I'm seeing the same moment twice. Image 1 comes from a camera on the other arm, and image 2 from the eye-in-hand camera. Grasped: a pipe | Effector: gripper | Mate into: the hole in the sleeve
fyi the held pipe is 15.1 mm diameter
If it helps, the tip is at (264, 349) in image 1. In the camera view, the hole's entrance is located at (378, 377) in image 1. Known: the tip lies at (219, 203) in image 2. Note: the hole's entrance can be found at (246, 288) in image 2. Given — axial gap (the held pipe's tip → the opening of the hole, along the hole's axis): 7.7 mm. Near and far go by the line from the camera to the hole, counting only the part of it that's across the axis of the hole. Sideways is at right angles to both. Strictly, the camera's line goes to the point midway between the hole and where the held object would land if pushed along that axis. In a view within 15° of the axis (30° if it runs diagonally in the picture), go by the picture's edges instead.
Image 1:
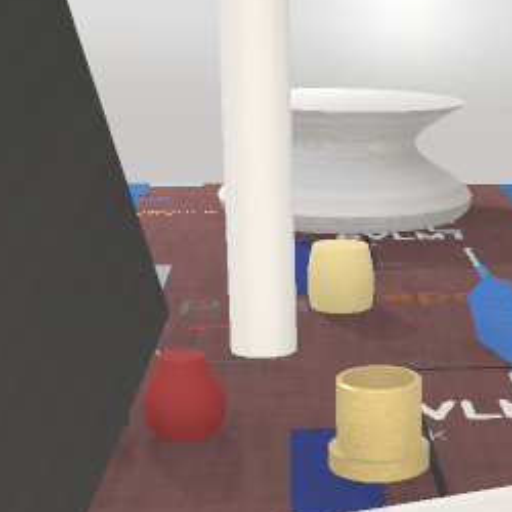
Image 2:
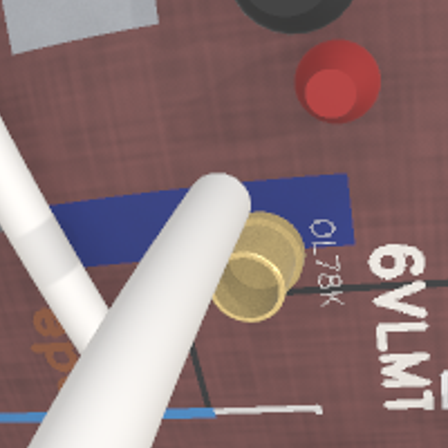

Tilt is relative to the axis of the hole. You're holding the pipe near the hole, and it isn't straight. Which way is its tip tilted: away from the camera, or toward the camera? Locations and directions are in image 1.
toward

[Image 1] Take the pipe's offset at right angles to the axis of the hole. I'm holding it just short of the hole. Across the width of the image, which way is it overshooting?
To the left.

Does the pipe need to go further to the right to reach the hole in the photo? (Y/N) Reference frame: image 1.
Y

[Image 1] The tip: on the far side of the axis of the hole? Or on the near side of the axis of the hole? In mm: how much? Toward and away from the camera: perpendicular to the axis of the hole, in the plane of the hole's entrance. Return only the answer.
0.7 mm to the near side

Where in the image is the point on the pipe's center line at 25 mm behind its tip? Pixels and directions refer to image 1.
(260, 243)

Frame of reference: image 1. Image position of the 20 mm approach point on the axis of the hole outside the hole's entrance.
(378, 296)

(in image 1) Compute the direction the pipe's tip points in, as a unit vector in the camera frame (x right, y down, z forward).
[-0.03, 0.96, 0.28]

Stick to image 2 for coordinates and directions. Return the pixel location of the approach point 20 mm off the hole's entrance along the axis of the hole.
(228, 329)

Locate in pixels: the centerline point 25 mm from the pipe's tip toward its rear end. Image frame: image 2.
(192, 250)

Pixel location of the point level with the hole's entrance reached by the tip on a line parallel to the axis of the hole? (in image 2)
(227, 191)

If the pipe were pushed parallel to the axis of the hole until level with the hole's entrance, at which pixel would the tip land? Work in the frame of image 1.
(265, 380)
